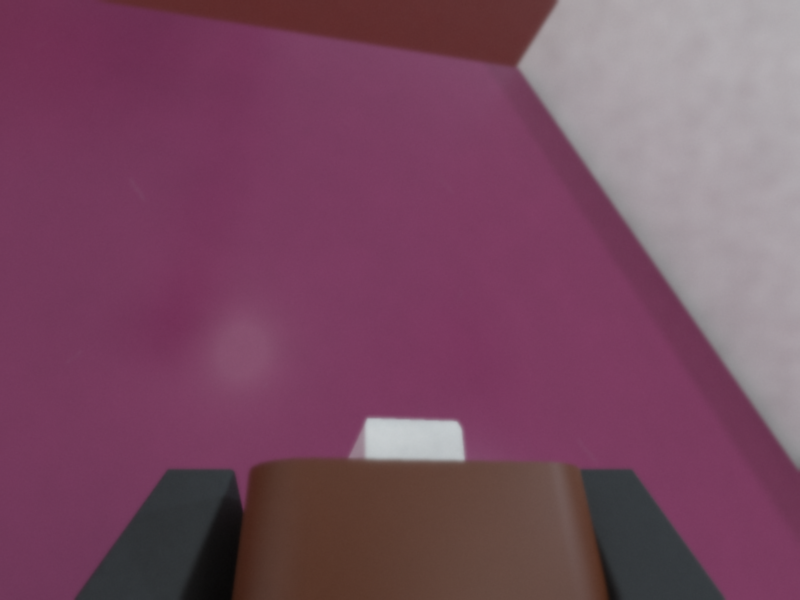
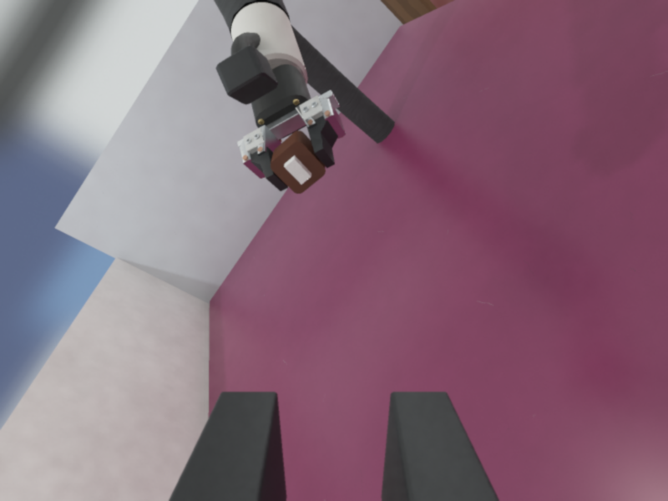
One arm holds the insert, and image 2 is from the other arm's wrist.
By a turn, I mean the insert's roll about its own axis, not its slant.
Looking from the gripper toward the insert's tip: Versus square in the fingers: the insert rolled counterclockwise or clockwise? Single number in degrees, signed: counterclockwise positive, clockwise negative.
-11.9
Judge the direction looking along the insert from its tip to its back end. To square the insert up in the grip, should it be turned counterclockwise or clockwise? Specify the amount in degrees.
11.9 deg clockwise
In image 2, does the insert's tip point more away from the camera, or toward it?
Toward
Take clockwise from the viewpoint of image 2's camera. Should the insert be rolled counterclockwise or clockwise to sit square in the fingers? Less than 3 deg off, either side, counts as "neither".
Clockwise
